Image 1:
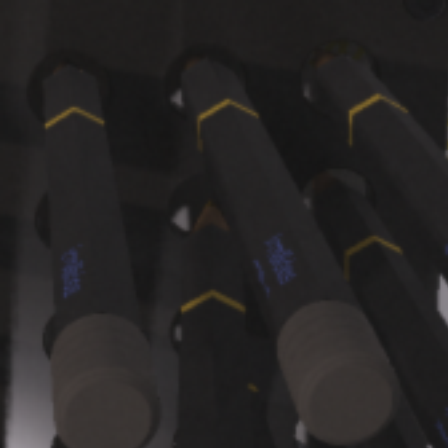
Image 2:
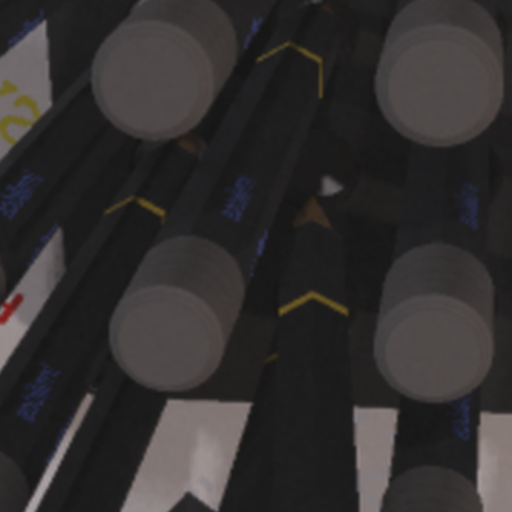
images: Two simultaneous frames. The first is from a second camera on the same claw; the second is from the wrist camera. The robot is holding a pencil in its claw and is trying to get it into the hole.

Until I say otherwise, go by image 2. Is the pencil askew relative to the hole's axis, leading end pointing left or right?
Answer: Left

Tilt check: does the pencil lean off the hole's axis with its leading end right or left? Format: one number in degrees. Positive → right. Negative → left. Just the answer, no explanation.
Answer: -6

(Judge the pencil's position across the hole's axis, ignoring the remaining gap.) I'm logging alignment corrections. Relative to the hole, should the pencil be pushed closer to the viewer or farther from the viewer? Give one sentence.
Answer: It should be pushed closer to the viewer.

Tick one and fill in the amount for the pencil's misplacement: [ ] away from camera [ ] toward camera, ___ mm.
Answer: Away from camera, 3 mm
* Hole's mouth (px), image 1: [207, 211]
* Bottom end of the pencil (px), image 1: [211, 202]
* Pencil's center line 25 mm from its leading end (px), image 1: [211, 259]
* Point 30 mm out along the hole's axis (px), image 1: [231, 280]
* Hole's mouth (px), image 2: [314, 170]
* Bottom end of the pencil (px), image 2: [311, 198]
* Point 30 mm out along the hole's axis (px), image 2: [290, 239]
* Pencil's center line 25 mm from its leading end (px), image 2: [311, 259]
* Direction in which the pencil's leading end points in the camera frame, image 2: [0.00, -0.50, 0.87]
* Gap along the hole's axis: 4 mm
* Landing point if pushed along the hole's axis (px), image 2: [314, 188]
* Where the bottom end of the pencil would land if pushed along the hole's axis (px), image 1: [207, 194]

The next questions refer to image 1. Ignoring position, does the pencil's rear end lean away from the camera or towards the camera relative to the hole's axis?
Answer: Towards
